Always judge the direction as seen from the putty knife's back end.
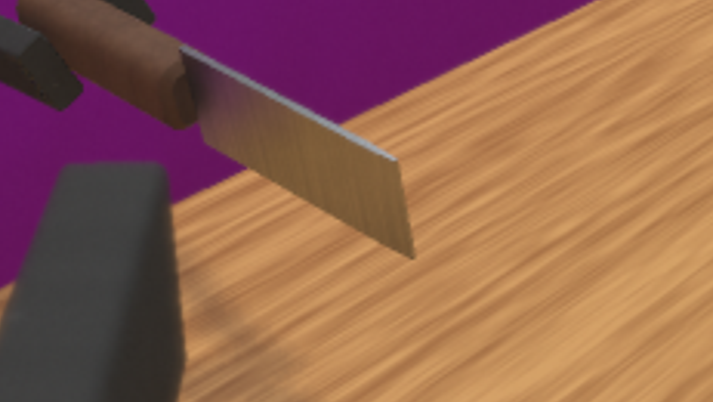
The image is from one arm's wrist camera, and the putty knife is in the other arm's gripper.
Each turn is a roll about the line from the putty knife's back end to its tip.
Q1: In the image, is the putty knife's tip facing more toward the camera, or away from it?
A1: toward
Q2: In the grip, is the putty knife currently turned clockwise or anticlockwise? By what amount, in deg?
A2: 16° anticlockwise
